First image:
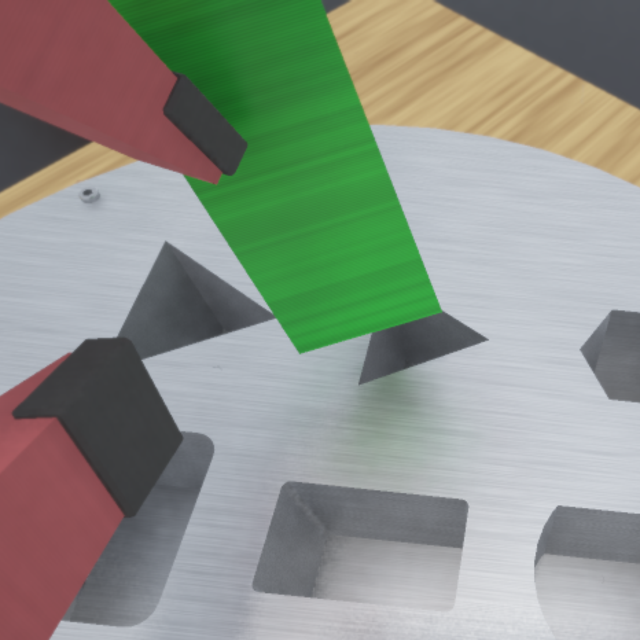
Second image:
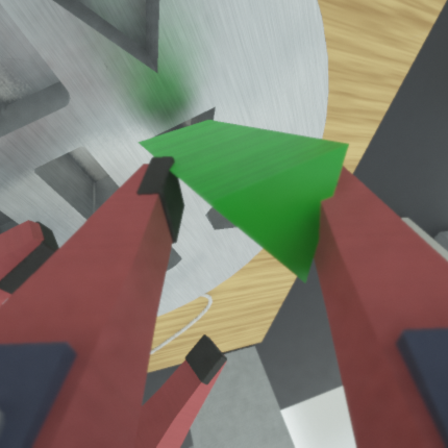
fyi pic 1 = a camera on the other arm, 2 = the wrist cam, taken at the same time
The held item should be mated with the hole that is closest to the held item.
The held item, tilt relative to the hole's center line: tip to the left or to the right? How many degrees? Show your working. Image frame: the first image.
Tip at [370, 308]
50 mm back along its center line: [244, 55]
If it were straight, that would be at [308, 89]
The difference has a component of 60.1 px to the left
At about 6.97 px/mm, that's 60.1 / 6.97 = 8.6 mm
Its tail end leans asin(8.6 / 50) = 10° that way, so its tip points to the right
So: right, 10 degrees

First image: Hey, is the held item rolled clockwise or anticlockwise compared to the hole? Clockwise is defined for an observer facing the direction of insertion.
clockwise

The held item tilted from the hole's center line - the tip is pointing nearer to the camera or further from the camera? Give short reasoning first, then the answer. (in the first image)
If it were straight, the held item would be seen about 39° from end-on
It's seen about 58° from end-on
Its tail end leans 58 - 39 = 19° further from the camera, so its tip points nearer to the camera
So: nearer

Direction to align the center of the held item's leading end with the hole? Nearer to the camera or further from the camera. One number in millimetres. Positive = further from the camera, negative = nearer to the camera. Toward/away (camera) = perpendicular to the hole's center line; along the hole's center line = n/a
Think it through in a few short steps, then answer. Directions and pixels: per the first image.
The first image: tip at [370, 308], hole at [412, 331]
The second image: tip at [181, 151], hole at [191, 139]
Let g be the gap along the axis, d the offset away from the first image's camera, and s the offset to the right in the first image
s ≈ -7.9 mm
In the first image it looks 6.4 mm out along the axis: 0.59 g + 0.8 d + 0.04 s = 6.4
In the second image it looks 2.6 mm out along the axis: 0.5 g - 0.33 d + 0.8 s = 2.6
Solving: g = 15.7 mm, d = -3.2 mm
So: 3.2
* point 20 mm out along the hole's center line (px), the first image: [401, 276]
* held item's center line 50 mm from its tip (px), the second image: [231, 179]
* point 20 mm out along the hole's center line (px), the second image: [202, 161]
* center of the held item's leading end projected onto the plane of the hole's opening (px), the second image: [174, 134]
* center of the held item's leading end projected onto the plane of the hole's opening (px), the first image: [381, 349]
